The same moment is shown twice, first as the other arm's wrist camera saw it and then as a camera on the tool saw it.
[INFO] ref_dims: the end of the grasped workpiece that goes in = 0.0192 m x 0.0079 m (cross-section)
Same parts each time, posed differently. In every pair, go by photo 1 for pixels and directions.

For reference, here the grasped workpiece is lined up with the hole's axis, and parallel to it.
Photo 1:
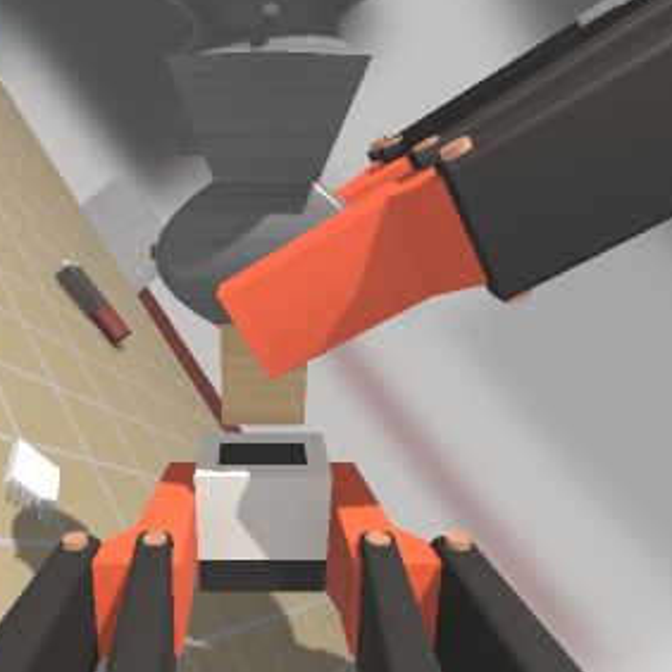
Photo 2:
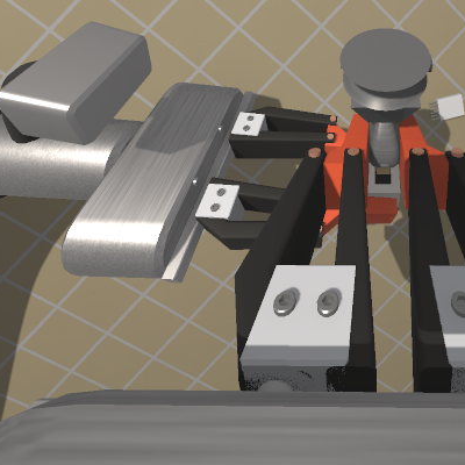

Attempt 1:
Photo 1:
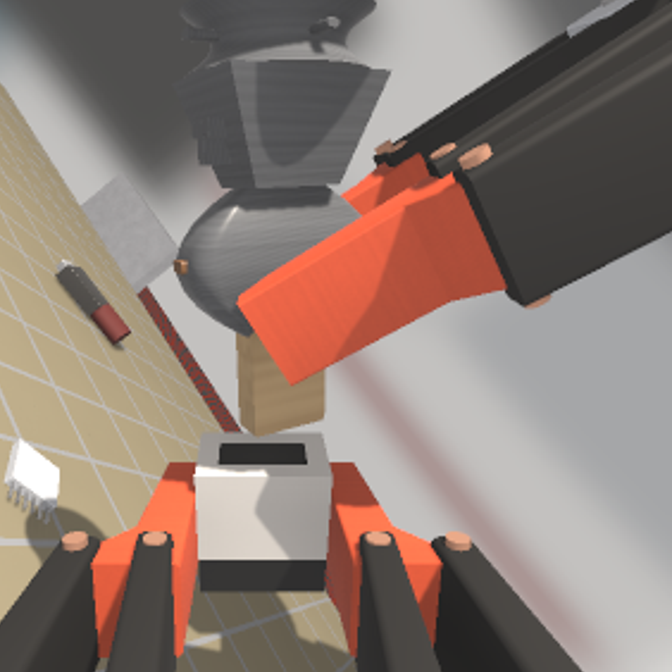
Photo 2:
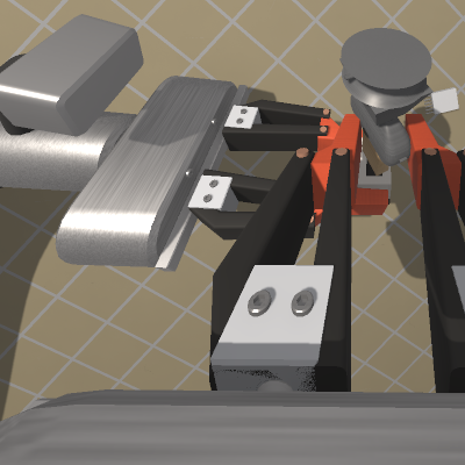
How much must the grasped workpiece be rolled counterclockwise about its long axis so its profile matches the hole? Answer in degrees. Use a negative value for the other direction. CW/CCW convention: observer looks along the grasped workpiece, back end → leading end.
-28.2

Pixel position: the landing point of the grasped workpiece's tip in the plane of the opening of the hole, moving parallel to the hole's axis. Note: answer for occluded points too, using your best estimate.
(281, 452)

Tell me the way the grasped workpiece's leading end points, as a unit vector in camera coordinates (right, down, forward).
[0.03, 0.93, 0.35]

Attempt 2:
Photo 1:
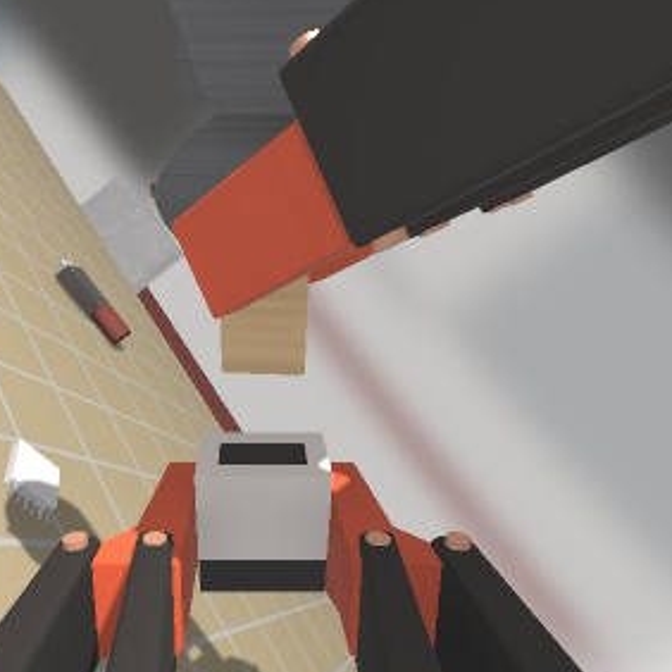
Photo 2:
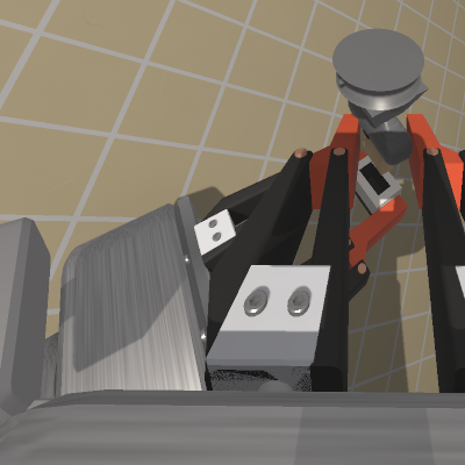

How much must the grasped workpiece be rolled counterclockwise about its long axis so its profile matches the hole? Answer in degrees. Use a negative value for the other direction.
5.6

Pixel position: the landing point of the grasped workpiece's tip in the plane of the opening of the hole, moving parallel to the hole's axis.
(263, 446)

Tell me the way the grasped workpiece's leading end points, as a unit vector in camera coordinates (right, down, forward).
[0.00, 0.91, 0.41]
